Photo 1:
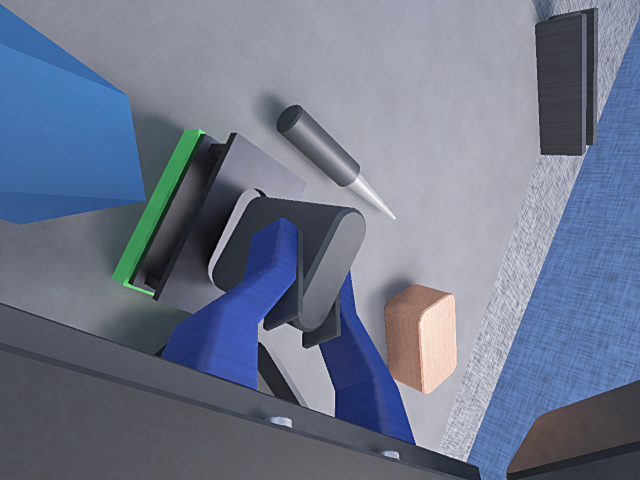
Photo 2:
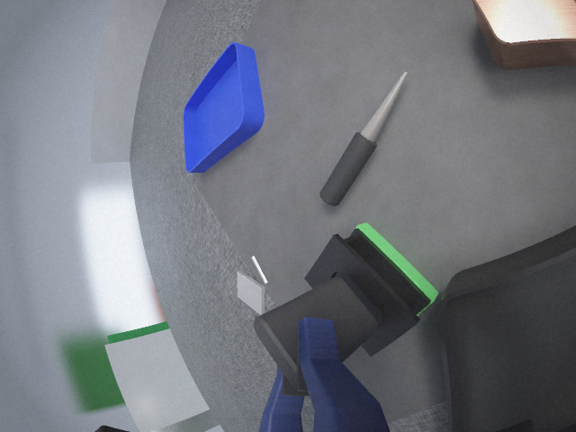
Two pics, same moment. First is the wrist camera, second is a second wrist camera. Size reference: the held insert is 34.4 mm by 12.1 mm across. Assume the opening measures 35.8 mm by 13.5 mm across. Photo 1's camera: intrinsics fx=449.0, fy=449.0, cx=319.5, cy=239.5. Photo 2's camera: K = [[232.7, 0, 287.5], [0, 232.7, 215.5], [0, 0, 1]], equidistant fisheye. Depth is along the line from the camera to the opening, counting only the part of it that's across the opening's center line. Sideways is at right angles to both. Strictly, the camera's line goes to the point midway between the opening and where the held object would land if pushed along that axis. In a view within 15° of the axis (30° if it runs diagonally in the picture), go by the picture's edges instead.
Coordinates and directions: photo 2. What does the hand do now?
Tilt the held insert's tail end 4 deg nearer to the camera, pivoting on its leading end. Roll it 4 deg anticlockwise, as seen from its tail end. Move the held insert 1.4 mm toward the top of the picture. Then slide it straight in.
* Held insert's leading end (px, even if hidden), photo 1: (243, 242)
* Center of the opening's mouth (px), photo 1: (240, 237)
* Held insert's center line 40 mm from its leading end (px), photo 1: (315, 264)
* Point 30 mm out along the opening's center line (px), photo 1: (295, 253)
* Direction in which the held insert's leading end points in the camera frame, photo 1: [-0.61, -0.14, 0.78]
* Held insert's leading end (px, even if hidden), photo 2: (353, 304)
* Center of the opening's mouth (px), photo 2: (355, 300)
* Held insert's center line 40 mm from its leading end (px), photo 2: (293, 347)
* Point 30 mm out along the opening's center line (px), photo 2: (316, 326)
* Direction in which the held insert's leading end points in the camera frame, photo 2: [0.75, -0.17, 0.64]
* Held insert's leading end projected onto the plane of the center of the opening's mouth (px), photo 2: (357, 302)
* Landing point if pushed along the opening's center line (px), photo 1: (238, 241)
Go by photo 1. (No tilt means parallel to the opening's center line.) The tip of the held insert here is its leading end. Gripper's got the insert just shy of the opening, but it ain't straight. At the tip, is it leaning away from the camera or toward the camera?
Away
